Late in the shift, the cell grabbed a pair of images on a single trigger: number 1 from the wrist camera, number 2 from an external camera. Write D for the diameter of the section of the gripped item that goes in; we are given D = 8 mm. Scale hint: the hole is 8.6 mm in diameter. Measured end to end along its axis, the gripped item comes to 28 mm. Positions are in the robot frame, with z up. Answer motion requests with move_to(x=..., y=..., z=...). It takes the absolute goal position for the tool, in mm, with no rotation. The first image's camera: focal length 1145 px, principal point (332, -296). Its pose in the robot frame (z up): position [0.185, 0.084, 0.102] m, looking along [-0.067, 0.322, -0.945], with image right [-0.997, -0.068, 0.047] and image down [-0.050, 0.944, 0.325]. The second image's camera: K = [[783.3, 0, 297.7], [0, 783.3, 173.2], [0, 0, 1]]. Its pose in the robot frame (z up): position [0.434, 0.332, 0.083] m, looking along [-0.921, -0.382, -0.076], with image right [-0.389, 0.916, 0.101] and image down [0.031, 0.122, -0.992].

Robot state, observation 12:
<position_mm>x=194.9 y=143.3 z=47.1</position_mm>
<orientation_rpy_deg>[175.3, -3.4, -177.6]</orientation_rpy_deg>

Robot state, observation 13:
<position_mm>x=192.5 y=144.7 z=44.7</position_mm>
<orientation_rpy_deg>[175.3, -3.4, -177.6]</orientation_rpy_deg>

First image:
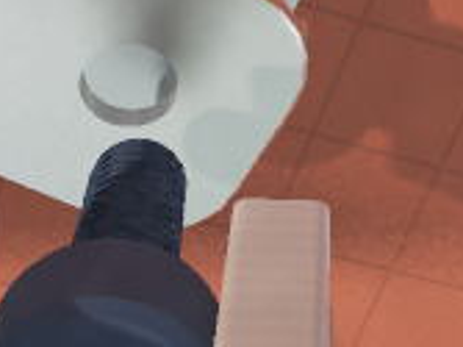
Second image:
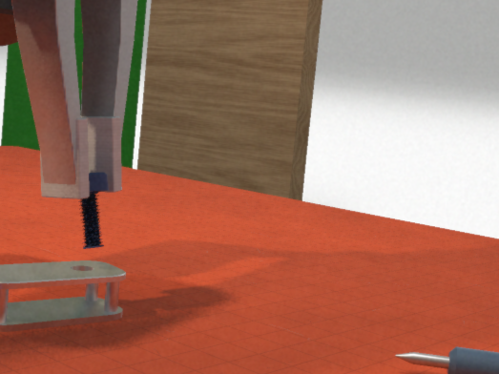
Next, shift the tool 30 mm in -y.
move_to(x=192.5, y=114.7, z=44.7)
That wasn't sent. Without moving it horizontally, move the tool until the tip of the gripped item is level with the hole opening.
move_to(x=192.5, y=144.7, z=36.5)
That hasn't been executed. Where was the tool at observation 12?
x=194.9 y=143.3 z=47.1
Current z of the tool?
44.7 mm
